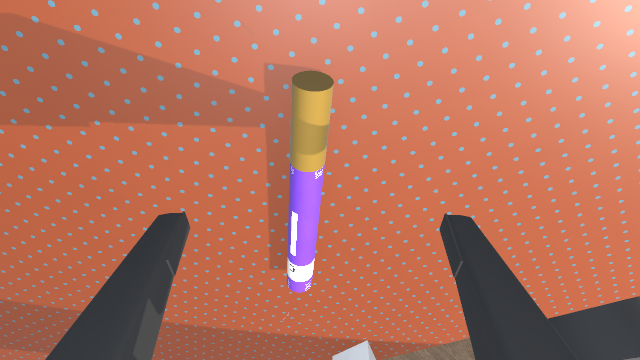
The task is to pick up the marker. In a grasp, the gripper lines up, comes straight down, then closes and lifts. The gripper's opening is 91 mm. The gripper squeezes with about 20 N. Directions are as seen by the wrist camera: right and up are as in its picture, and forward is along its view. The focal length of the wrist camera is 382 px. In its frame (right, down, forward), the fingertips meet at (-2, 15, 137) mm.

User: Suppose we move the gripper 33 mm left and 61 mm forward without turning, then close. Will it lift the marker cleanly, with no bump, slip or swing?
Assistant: Yes
